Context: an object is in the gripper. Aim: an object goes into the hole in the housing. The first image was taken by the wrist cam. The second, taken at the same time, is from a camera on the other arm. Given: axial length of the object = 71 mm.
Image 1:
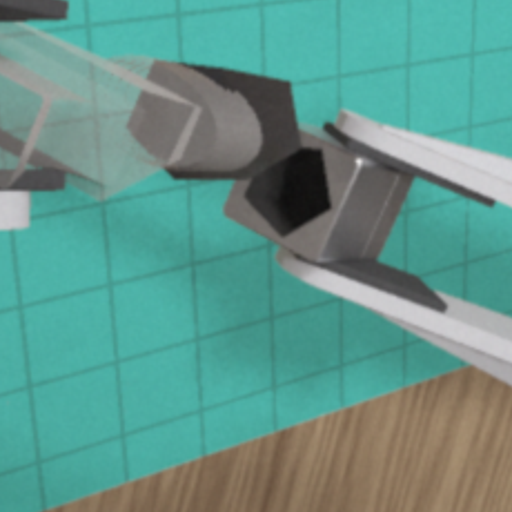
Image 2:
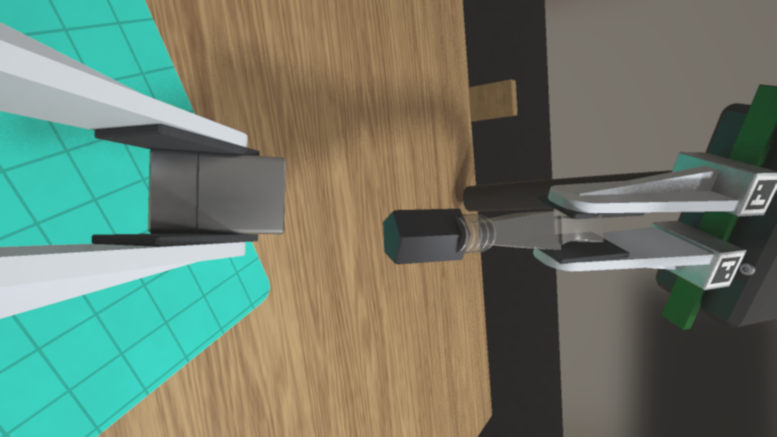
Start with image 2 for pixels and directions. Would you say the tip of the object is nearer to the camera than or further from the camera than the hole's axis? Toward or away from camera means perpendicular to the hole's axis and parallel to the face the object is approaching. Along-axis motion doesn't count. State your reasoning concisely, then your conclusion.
Image 2: tip at [390, 237], hole at [279, 197]
Image 1: tip at [256, 123], hole at [289, 187]
Let g be the gap along the axis, d the offset away from image 2's camera, and s the offset downward in image 2
s ≈ 10.9 mm
In image 2 it looks 32.8 mm out along the axis: 0.99 g - 0.12 d + 0.01 s = 32.8
In image 1 it looks 6.1 mm out along the axis: 0.42 g + 0.87 d - 0.27 s = 6.1
Solving: g = 32.4 mm, d = -5.2 mm
Answer: Nearer

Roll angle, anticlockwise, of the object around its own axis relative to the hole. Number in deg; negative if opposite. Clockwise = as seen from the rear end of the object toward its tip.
-1

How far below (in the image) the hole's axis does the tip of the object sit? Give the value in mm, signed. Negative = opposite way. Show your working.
Tip at [390, 237], hole at [279, 197]
Gap along the axis ≈ 32.3 mm
Pushed straight in, it lands at [281, 236]
Its miss has a component of 38.9 px toward the bottom of the picture
Scale that way ≈ 3.55 px/mm
Offset = 38.9 / 3.55 = 11.0 mm
Answer: 11.0

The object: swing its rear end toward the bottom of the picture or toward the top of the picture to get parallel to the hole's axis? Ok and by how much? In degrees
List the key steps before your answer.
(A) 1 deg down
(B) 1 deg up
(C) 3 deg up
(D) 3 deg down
Tip at [390, 237]
50 mm back along its center line: [526, 230]
If it were straight, that would be at [523, 237]
The difference has a component of 7.2 px toward the top of the picture
At about 2.89 px/mm, that's 7.2 / 2.89 = 2.5 mm
Its rear end leans asin(2.5 / 50) = 3° that way, so its tip points toward the bottom of the picture
Answer: D
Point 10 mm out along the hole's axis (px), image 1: [264, 183]
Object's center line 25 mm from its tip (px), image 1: [172, 114]
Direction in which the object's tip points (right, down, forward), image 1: [0.30, 0.02, 0.95]
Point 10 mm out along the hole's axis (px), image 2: [314, 199]
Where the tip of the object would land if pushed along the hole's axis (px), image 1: [338, 142]
